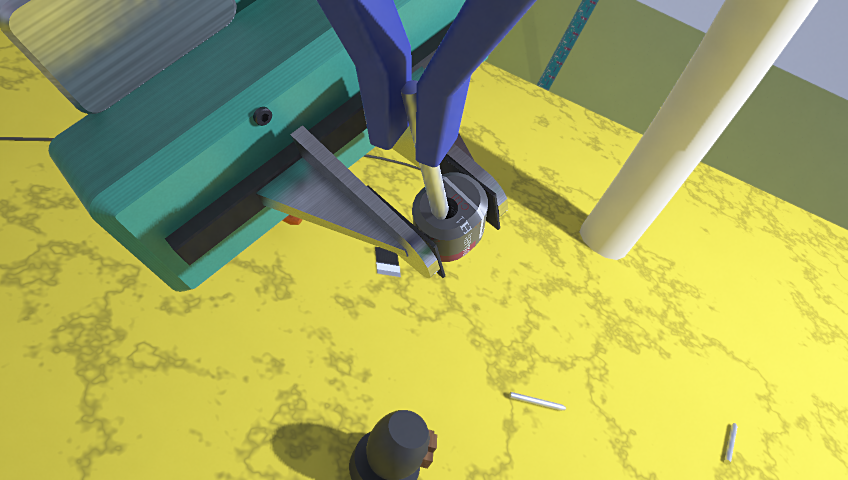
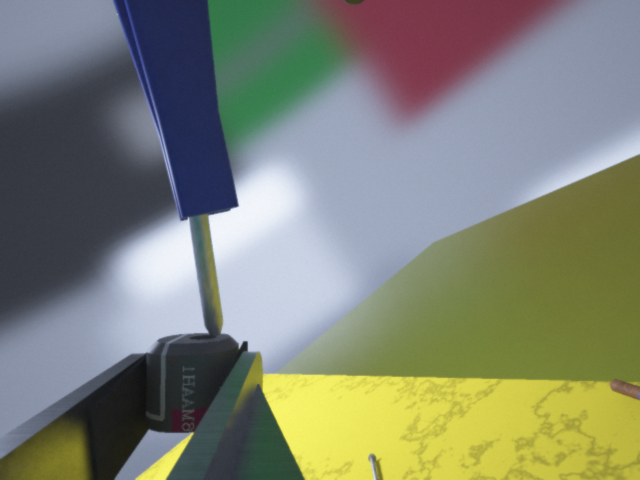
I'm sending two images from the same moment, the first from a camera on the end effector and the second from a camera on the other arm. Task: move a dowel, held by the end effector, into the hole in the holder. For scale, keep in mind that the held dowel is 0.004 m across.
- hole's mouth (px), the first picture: x=446, y=207
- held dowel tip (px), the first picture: x=441, y=215
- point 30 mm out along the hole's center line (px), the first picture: x=446, y=138
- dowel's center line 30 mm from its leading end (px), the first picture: x=417, y=116
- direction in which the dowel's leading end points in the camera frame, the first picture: [0.19, 0.60, 0.78]
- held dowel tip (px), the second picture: x=215, y=334
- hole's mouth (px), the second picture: x=203, y=337
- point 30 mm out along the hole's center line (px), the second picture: x=204, y=196
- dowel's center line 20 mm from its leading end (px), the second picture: x=202, y=242
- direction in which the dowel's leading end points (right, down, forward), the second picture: [0.08, 0.97, 0.21]
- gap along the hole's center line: 0 mm
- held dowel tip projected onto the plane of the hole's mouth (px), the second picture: x=215, y=336
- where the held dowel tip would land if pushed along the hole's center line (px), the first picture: x=441, y=216

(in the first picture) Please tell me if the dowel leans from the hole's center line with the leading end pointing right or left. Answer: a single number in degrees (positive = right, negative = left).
+9

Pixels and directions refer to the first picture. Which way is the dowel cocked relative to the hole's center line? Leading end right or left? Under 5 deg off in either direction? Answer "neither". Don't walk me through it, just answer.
right

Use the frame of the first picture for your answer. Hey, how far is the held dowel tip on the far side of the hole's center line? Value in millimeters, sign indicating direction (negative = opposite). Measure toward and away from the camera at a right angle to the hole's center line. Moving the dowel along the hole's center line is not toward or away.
-2

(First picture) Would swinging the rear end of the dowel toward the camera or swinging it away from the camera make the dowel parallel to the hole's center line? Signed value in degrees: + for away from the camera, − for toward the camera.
-15

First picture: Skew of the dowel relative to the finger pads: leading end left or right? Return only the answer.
right
